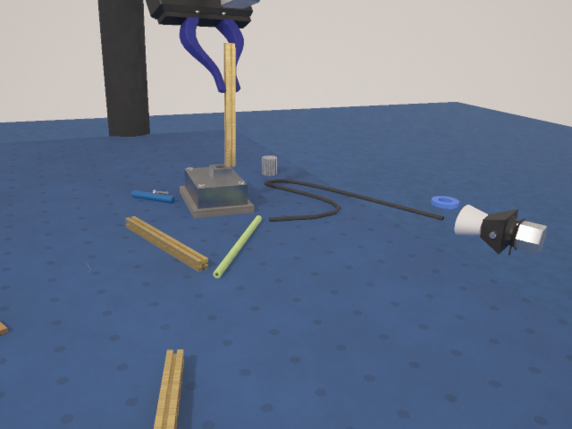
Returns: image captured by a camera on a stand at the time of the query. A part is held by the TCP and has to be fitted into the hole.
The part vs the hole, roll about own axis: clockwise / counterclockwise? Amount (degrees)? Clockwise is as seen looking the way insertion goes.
Hard to tell from this view: probably between 16 deg clockwise and 35 deg counterclockwise. I'd look again from closer, or from another side.
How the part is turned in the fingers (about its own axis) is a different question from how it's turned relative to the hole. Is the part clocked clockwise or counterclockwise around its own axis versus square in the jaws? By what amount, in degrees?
Can't tell exactly from this view: probably between 67 deg clockwise and 15 deg clockwise. I'd look again from closer, or from another side.
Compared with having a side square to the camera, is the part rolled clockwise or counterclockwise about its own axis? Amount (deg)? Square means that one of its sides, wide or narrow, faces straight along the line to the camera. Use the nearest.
Unclear from this view: probably between 1 deg clockwise and 51 deg counterclockwise. I'd look again from closer, or from another side.
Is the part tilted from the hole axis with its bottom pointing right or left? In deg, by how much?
0 deg
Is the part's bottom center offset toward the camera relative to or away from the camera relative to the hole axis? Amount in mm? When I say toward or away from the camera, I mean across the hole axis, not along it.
Hard to tell from this view: probably between 22.0 mm toward and 4.0 mm toward. A closer look or another angle would help.
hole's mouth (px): [220, 166]
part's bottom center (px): [230, 165]
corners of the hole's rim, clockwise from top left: [214, 165], [224, 165], [226, 167], [217, 168]
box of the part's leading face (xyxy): [224, 164, 235, 166]
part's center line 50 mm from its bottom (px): [229, 120]
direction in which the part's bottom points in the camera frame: [-0.03, 0.94, 0.35]
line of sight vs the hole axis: 74 deg
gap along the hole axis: 3.9 mm
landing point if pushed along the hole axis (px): [230, 168]
